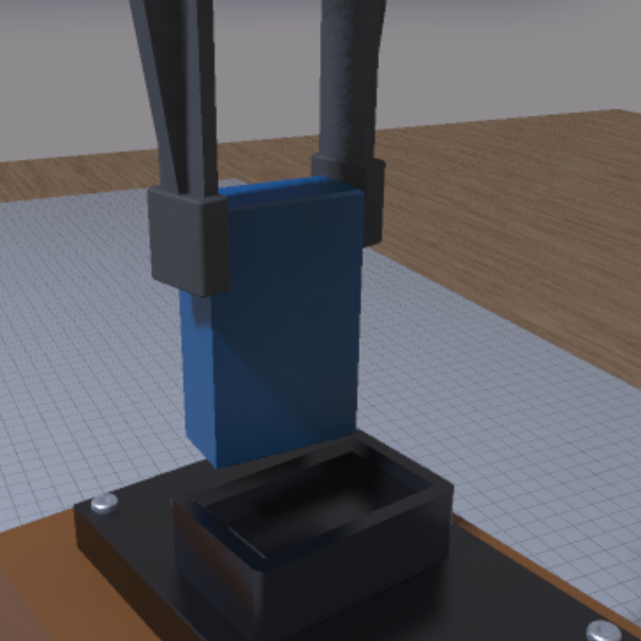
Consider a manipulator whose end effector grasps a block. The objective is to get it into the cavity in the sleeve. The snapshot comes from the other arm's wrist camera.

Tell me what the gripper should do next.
Roll the block 8° counterclockwise, as seen from its top. Shift the block 8.7 mm right and 9.8 mm to the near side. Then push it straight in.
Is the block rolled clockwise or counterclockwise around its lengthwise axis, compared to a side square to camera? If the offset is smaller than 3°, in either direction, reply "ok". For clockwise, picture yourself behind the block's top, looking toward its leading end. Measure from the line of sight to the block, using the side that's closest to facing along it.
counterclockwise
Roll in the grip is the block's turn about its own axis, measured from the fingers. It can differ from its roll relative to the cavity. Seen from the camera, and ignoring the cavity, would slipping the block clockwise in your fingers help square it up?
No
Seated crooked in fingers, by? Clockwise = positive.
+16°
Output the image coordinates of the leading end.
(271, 436)
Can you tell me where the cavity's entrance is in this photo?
(313, 490)
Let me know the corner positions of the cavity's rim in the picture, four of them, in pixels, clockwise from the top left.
(204, 497), (352, 442), (420, 484), (266, 549)
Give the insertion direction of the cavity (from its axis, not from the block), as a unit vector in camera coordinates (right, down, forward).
[0.00, 0.92, 0.40]
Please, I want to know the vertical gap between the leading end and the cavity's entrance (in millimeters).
6.8
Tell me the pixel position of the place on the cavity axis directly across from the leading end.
(314, 461)
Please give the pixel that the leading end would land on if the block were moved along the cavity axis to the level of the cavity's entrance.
(271, 465)
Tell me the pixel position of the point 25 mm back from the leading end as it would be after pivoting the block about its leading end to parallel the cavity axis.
(270, 324)
